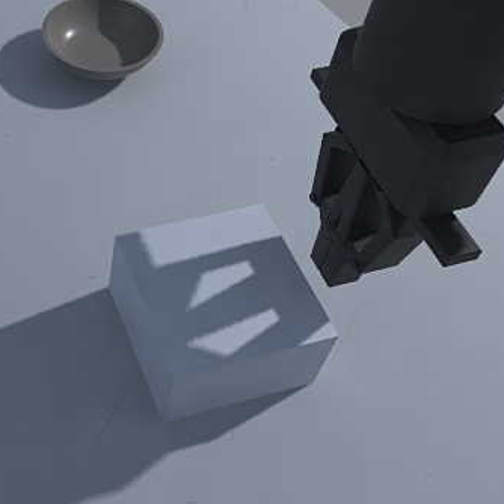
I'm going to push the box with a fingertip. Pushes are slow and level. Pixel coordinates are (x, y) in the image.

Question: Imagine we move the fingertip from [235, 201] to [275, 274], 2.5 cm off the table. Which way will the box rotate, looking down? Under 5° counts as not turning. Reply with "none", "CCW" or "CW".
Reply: CW
